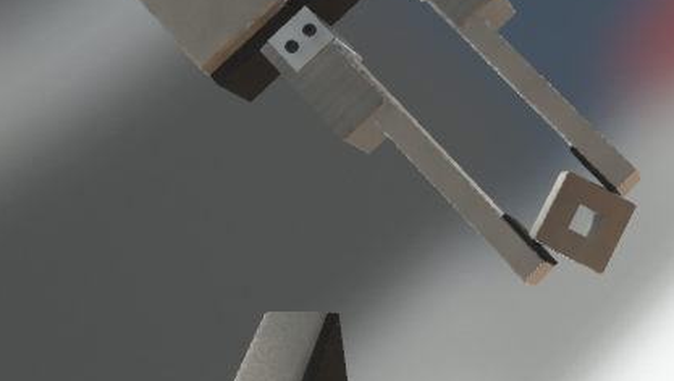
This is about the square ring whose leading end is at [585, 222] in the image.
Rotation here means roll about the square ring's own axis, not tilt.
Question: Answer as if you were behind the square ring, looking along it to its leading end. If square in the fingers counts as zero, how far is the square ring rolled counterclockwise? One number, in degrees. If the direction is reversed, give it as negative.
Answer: -18

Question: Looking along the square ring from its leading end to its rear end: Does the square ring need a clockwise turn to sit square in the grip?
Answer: yes

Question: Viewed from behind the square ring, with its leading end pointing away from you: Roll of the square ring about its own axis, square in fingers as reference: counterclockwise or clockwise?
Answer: clockwise

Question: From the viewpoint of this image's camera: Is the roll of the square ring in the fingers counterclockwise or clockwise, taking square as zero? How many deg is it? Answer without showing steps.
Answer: 18° counterclockwise
